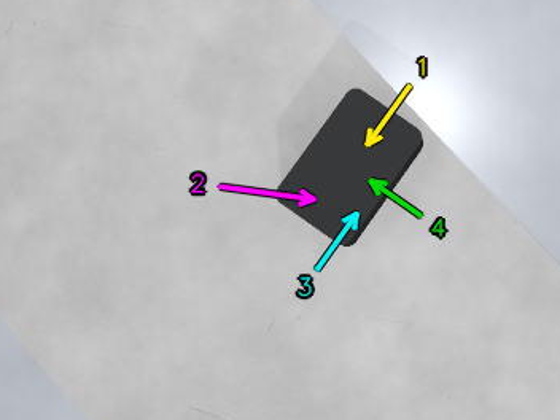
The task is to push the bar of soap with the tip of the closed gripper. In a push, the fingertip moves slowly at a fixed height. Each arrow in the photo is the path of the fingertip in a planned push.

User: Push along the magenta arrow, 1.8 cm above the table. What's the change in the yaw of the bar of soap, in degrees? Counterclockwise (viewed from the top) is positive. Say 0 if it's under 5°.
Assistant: 22
